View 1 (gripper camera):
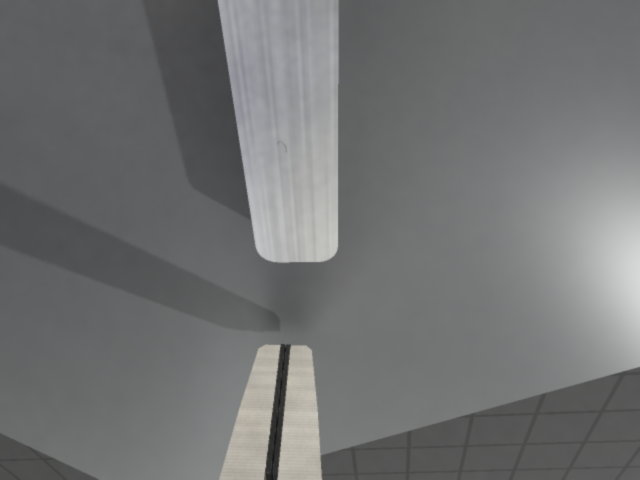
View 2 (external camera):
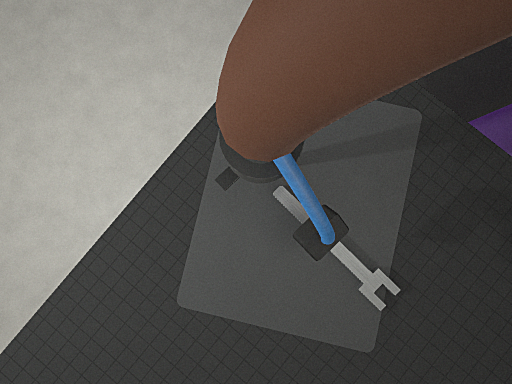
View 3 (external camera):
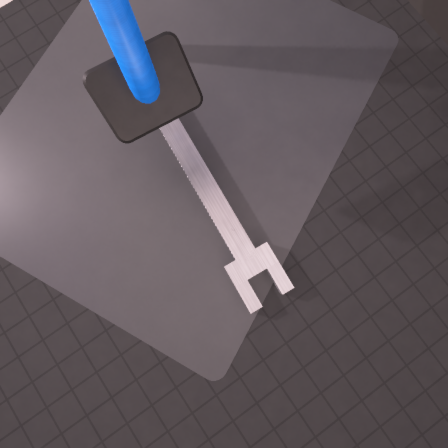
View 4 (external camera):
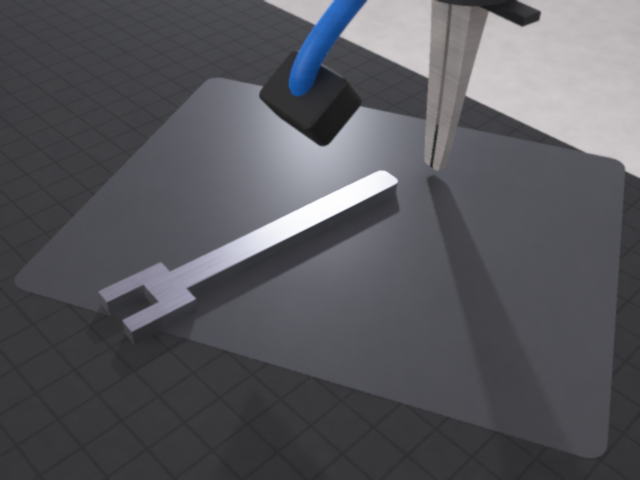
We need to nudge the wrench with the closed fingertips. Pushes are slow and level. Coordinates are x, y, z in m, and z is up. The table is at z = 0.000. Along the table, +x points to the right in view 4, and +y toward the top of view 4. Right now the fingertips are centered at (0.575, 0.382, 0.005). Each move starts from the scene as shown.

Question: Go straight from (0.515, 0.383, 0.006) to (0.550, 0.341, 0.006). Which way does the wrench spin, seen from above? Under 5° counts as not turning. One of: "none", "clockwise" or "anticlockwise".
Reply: clockwise

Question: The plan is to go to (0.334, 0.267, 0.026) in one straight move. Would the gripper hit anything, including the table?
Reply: Yes

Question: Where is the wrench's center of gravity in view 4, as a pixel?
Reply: (256, 248)
